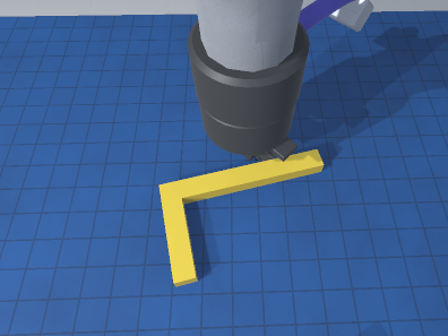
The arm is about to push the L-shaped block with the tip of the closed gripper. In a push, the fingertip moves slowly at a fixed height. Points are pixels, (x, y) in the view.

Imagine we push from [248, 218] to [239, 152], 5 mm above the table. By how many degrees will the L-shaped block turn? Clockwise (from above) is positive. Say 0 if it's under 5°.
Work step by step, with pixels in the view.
In the view, it goes mostly up.
The center of mass is at [224, 196].
The push's line passes right of the center of mass.
Pushing up, right of the center of mass, turns it counterclockwise.
Answer: -25
